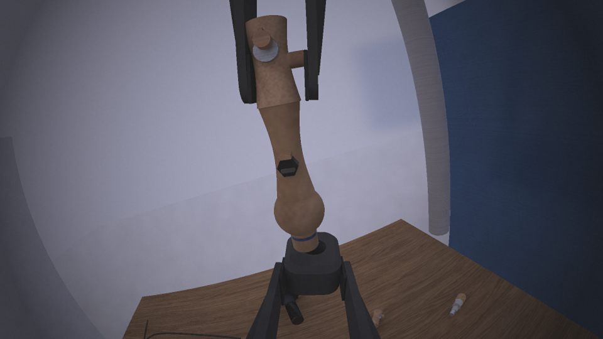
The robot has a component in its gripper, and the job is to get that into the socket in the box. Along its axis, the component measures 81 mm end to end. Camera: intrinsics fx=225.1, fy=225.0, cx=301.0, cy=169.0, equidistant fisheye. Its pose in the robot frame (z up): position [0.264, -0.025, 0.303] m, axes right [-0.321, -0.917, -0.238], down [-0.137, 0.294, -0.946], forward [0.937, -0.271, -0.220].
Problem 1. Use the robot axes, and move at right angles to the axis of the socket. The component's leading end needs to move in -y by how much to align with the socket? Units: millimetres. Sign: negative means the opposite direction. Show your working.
Move right ≈ 3.2 mm, along [-0.35, -0.91, -0.21]
Move away from the camera ≈ 6.5 mm, along [0.92, -0.37, 0.11]
y: 3.2 × -0.91 + 6.5 × -0.37 = -5.3 mm
So: +5.3
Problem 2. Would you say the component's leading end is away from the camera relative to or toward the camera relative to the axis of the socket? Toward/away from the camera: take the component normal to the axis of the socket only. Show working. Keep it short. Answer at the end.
Tip at [306, 244], socket at [313, 246]
Gap along the axis ≈ 6.5 mm
Pushed straight in, it lands at [306, 256]
Its miss has a component of 9.8 px toward the camera
Scale that way ≈ 1.51 px/mm
Offset = 9.8 / 1.51 = 6.5 mm
So: Toward
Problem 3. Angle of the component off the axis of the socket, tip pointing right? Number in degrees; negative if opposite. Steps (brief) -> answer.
Tip at [306, 244]
50 mm back along its center line: [281, 115]
If it were straight, that would be at [301, 113]
The difference has a component of 20.8 px left
At about 3.18 px/mm, that's 20.8 / 3.18 = 6.5 mm
Its tail end leans asin(6.5 / 50) = 7° that way, so its tip points right
So: +7
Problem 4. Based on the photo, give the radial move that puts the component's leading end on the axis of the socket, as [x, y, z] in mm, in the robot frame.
[4.9, -5.4, 0.0]
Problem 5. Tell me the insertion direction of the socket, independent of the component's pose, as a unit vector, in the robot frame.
[0.17, 0.15, -0.97]
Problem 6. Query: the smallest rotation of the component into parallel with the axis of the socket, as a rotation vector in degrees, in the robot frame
[7, -3, 1]
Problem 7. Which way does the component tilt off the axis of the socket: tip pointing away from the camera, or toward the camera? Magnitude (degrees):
Toward, 1°
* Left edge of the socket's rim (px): [301, 247]
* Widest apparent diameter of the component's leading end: 24 px
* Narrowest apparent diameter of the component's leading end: 15 px
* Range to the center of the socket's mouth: 10.0 cm
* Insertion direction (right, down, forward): [0.03, 0.94, 0.34]
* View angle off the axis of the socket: 51°
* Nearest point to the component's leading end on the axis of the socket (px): [313, 234]
